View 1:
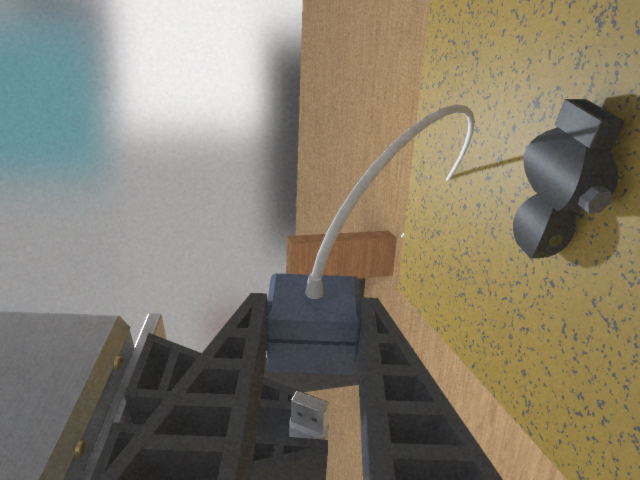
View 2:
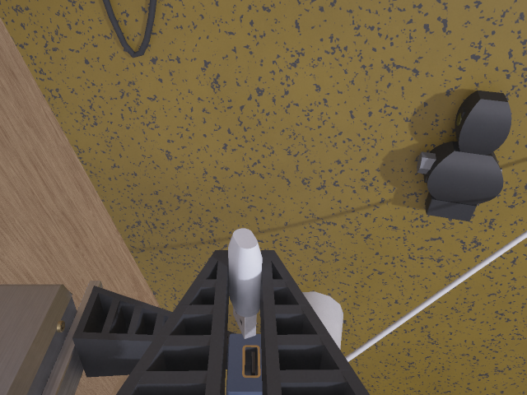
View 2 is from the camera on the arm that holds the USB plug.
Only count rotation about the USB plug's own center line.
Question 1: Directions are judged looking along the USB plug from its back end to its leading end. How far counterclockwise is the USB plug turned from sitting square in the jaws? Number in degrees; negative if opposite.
21.4
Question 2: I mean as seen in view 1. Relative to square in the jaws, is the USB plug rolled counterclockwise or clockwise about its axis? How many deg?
Clockwise, 21.4°
